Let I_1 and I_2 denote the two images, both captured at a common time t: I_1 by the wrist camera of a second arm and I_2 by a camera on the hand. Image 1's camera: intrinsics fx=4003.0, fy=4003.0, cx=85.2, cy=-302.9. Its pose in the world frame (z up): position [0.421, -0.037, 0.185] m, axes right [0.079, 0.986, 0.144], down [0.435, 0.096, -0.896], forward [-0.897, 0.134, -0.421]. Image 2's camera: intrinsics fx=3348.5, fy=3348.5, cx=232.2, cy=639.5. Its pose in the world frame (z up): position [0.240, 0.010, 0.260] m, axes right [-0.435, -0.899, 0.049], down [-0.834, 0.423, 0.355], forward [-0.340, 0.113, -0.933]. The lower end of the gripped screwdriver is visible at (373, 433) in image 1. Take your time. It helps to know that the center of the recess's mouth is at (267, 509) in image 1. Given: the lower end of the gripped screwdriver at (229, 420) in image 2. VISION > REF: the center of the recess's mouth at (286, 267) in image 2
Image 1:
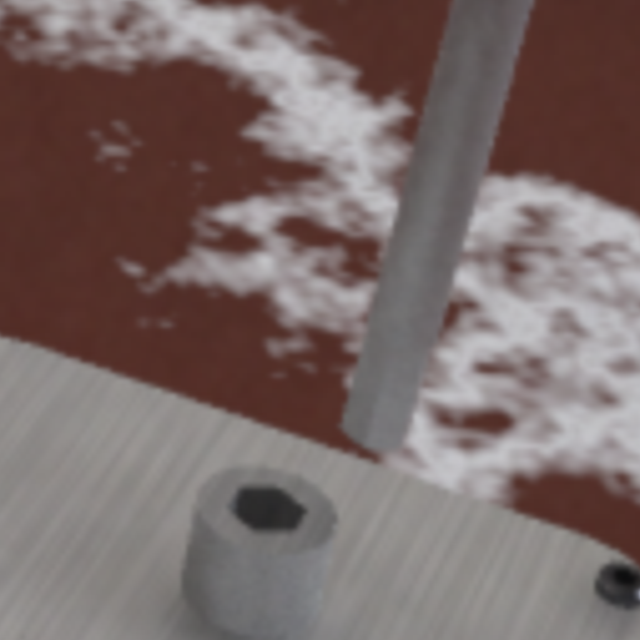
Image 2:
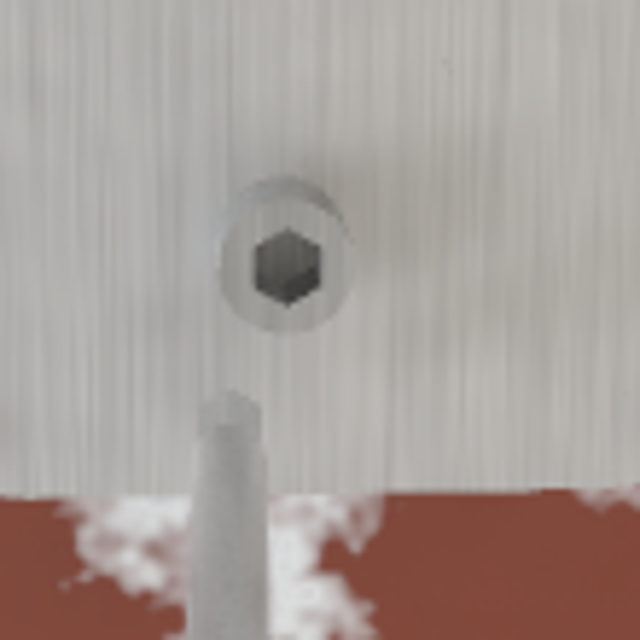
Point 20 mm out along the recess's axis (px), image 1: (310, 293)
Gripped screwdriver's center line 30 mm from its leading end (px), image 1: (460, 117)
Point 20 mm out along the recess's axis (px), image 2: (304, 335)
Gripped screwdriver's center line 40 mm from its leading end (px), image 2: (229, 590)
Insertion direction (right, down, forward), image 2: [-0.05, -0.36, 0.93]
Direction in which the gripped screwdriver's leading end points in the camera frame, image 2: [0.00, -0.35, 0.93]
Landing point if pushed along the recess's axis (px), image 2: (228, 415)
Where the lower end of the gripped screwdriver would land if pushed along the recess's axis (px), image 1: (370, 447)

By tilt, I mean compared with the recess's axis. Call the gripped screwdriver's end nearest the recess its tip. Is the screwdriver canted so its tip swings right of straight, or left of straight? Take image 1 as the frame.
Left

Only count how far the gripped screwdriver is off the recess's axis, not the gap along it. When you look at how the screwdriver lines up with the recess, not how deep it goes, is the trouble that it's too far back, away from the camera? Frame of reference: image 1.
Yes

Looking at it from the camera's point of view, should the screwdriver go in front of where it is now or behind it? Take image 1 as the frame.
front

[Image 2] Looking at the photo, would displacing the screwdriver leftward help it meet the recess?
No

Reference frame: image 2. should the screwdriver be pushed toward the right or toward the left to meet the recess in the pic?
toward the right

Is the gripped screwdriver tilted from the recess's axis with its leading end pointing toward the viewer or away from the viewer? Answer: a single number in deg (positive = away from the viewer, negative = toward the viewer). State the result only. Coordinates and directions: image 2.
+1
